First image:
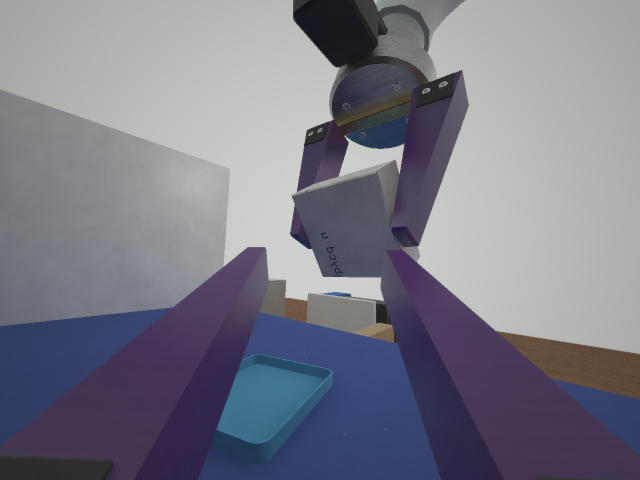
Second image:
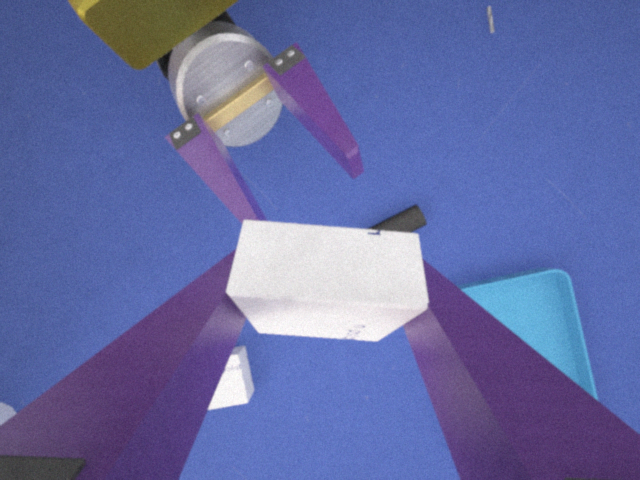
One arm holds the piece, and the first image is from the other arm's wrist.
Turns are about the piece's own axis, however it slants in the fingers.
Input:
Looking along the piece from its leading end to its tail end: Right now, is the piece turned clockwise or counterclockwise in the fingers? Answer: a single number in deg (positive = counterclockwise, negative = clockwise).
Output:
+4
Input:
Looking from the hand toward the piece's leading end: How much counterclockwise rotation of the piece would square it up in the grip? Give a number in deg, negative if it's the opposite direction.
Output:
+4
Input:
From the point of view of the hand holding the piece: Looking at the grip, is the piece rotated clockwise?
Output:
Yes
